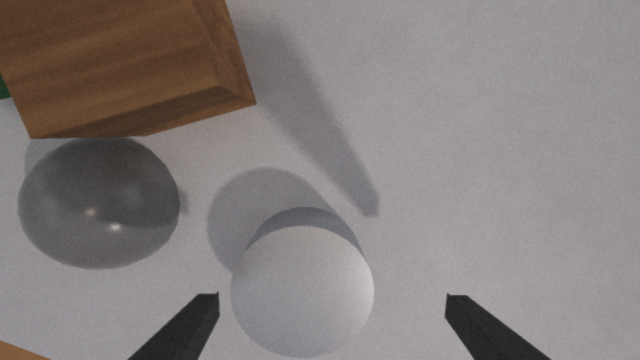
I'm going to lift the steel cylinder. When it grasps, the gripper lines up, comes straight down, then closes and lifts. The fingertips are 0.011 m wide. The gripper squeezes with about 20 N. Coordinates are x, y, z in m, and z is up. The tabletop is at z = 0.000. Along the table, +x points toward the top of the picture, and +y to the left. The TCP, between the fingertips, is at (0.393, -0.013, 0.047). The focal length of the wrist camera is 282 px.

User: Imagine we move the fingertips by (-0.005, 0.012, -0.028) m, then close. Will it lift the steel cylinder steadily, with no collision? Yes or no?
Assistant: Yes

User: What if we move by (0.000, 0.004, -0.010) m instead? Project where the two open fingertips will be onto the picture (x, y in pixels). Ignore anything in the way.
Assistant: (219, 290) and (427, 292)

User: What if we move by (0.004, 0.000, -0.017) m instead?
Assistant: (230, 275) and (430, 277)

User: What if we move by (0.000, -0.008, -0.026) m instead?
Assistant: (252, 273) and (438, 274)

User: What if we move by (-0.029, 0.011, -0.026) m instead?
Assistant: (218, 324) and (399, 325)
